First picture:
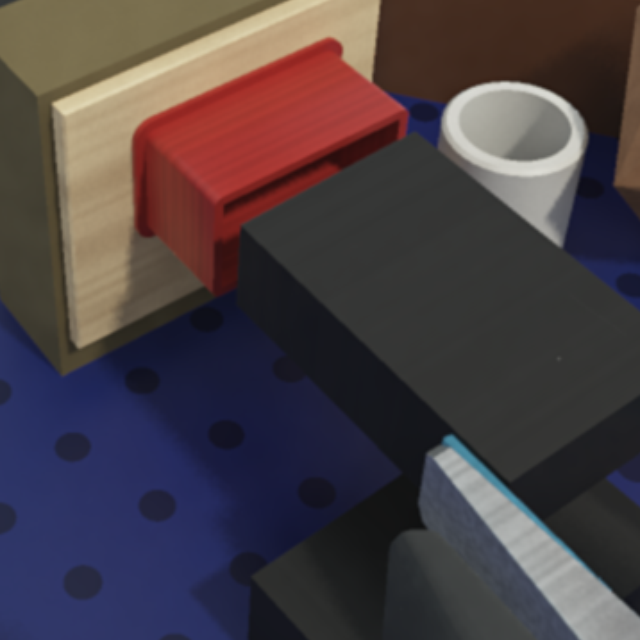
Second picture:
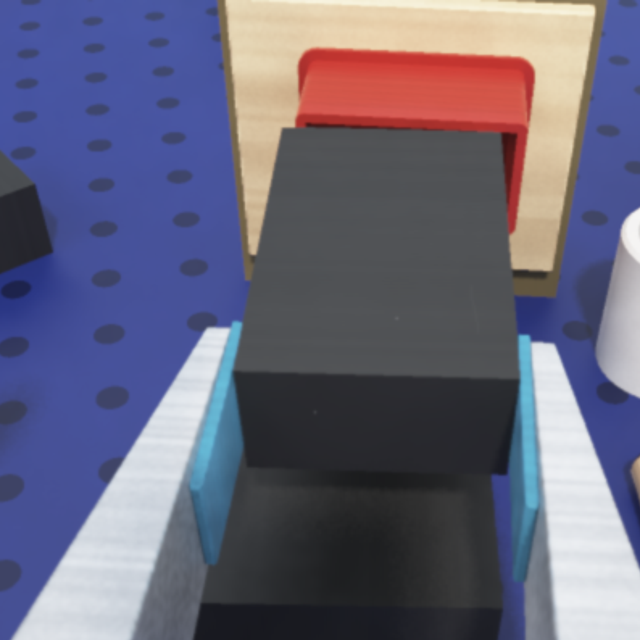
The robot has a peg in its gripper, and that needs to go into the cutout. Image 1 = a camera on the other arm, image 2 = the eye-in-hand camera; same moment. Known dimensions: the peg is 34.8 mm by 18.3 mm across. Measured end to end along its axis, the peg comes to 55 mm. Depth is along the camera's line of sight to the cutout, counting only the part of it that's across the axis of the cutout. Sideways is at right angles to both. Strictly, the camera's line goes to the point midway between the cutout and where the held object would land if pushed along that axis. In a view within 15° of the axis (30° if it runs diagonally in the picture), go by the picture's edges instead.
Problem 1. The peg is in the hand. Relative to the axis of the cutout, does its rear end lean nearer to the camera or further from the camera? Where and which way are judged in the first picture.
Further
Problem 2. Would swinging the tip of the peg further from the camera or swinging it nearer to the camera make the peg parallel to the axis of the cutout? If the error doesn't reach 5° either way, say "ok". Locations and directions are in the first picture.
ok
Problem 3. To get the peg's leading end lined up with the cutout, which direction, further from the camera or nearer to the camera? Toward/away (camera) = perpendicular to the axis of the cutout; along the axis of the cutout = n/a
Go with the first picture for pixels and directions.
Further
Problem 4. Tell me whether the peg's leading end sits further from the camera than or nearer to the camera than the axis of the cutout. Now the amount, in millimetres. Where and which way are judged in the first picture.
5 mm nearer
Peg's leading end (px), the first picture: (325, 217)
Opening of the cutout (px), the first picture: (310, 203)
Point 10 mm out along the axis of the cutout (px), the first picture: (350, 239)
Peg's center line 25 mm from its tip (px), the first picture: (436, 317)
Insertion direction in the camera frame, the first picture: [-0.52, -0.55, 0.65]
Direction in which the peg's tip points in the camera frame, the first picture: [-0.55, -0.56, 0.62]
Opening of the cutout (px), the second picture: (409, 177)
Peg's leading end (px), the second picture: (390, 178)
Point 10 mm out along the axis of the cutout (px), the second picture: (406, 209)
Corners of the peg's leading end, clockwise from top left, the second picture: (281, 127), (500, 131), (491, 225), (289, 220)
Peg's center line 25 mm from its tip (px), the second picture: (385, 274)
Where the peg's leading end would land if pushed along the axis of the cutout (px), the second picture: (393, 155)
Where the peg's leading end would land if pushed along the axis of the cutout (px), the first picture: (298, 192)
